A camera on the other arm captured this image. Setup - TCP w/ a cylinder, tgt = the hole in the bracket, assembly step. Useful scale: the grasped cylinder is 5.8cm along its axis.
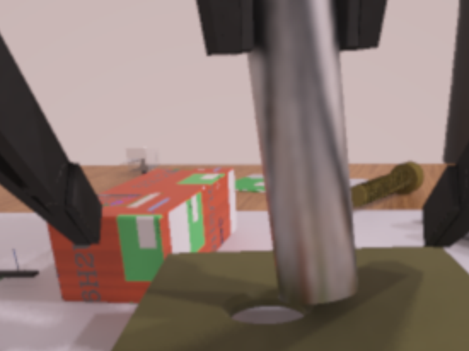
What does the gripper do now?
Swing the cylinder's top 7° right and 6° toward the camera, pivoting on its bottom. Move the cylinder 1.1 cm left and 0.2 cm away from the camera. Then push it straight in.

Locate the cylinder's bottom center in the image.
[318, 292]

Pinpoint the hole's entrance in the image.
[267, 305]

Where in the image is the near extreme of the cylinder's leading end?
[319, 303]

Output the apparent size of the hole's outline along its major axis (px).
77 px

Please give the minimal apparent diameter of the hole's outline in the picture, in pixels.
28 px

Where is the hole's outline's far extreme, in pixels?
[268, 292]

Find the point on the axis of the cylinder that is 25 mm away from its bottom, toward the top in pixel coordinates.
[305, 173]

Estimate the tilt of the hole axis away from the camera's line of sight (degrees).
69°

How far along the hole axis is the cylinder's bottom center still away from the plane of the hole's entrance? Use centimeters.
0.4 cm

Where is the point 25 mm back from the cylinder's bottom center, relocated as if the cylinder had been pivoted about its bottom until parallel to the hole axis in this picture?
[321, 173]

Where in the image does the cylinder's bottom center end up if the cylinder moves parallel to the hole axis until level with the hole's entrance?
[318, 308]

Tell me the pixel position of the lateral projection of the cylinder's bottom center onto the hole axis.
[266, 290]
